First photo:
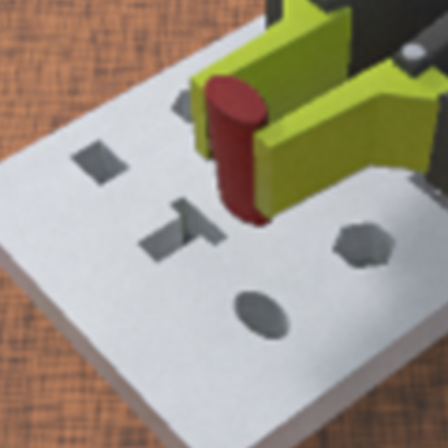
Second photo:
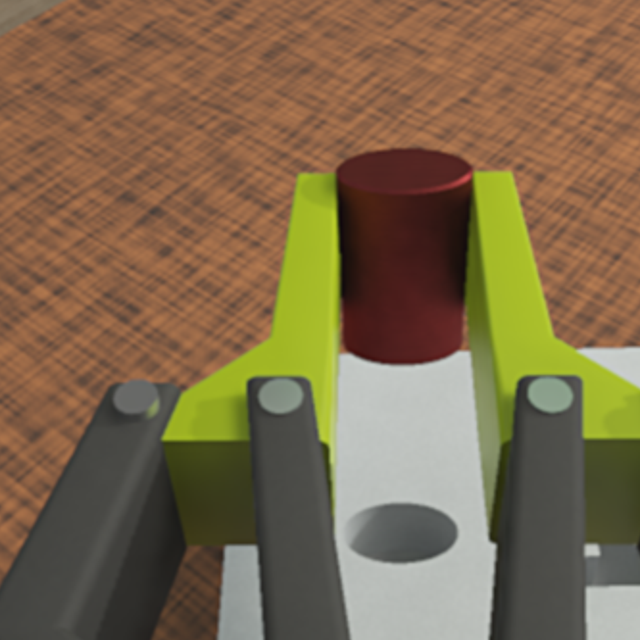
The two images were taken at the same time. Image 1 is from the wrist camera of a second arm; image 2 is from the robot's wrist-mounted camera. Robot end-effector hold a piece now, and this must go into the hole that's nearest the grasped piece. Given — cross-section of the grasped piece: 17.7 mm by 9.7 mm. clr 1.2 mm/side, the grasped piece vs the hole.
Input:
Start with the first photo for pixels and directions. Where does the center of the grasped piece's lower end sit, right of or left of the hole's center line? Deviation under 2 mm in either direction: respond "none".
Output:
left
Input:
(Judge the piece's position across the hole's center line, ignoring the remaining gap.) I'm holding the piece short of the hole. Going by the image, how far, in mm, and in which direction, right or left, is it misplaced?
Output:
3 mm, left
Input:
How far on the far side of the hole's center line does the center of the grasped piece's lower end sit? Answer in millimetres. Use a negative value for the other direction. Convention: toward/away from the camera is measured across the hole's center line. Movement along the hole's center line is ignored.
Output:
-2
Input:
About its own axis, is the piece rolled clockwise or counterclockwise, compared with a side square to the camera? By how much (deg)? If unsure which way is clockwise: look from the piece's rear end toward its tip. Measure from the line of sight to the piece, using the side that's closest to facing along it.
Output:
counterclockwise, 34°
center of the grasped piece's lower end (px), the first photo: (245, 204)
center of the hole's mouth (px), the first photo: (261, 314)
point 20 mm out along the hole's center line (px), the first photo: (260, 267)
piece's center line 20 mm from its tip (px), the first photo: (239, 140)
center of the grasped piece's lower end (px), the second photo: (402, 343)
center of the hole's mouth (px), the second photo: (400, 532)
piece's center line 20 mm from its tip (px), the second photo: (403, 240)
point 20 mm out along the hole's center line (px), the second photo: (401, 464)
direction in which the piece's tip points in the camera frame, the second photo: [0.03, 0.75, 0.66]
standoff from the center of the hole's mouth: 45 mm
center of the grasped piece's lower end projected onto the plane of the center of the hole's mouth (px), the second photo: (399, 514)
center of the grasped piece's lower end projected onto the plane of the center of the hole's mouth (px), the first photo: (251, 321)
